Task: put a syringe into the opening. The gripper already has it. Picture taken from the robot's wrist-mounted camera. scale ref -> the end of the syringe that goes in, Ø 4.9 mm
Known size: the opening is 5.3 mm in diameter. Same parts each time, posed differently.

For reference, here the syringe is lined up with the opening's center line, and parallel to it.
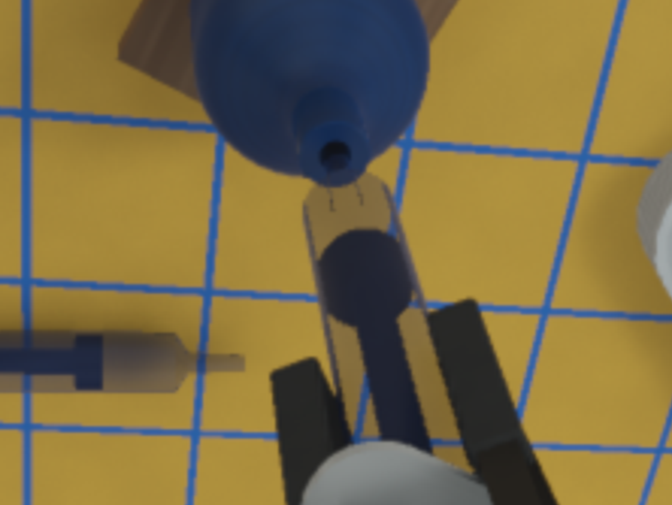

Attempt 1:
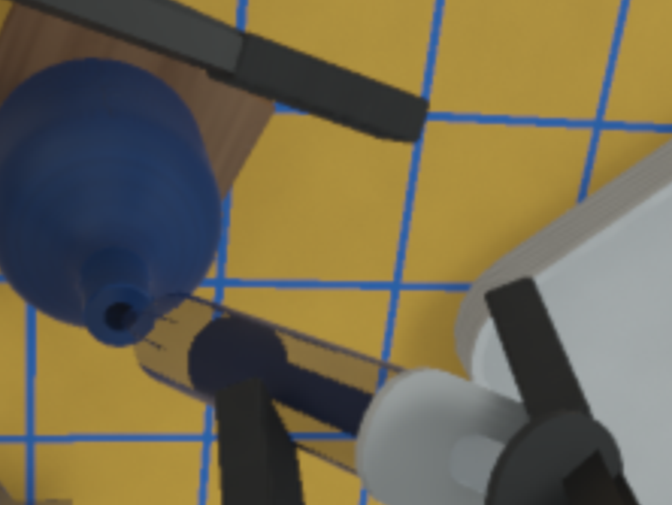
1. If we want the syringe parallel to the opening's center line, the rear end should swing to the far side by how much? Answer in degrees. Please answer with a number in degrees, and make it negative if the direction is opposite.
14.4
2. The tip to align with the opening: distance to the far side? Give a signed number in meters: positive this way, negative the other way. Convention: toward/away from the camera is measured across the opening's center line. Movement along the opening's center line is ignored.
0.0008
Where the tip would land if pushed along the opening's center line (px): [131, 310]

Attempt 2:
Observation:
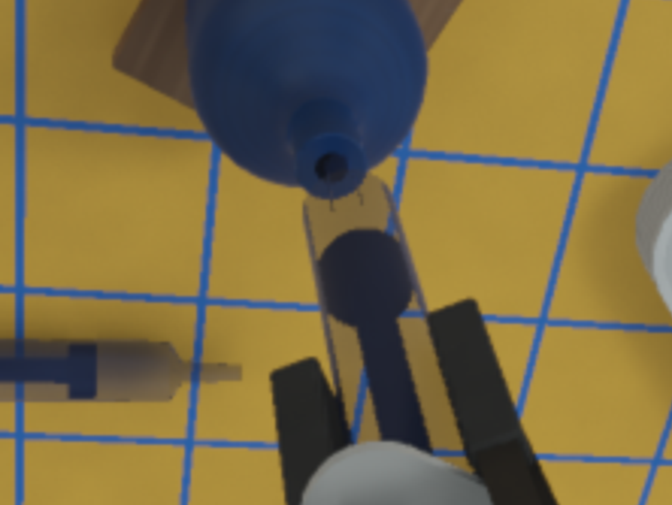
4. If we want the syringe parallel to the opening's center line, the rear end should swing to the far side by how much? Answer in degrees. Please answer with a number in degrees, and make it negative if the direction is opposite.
0.0
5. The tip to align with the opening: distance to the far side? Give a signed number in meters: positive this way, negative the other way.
0.0004
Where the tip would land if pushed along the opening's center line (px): [337, 164]
